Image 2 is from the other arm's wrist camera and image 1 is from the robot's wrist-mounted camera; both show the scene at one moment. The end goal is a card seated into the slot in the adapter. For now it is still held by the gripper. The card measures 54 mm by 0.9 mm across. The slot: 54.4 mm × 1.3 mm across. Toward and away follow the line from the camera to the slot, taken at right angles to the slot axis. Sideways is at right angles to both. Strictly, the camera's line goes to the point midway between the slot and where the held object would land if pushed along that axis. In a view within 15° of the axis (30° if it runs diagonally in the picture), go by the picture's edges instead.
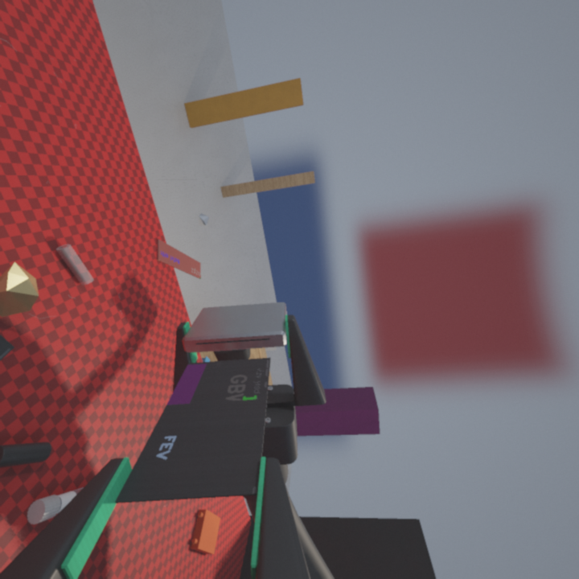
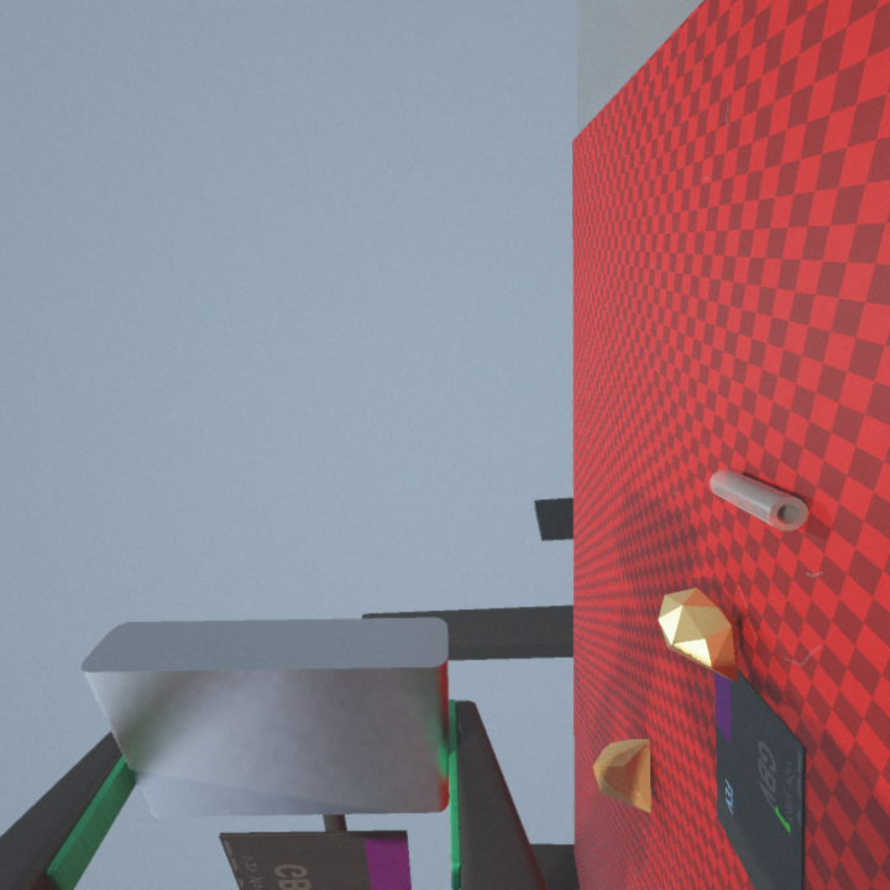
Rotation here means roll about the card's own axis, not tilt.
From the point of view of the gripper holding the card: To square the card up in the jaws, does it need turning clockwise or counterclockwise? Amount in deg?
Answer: clockwise, 5°
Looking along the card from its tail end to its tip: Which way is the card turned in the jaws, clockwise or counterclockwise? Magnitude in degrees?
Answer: counterclockwise, 5°
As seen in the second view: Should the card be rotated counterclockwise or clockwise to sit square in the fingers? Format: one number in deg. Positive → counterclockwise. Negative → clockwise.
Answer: 5
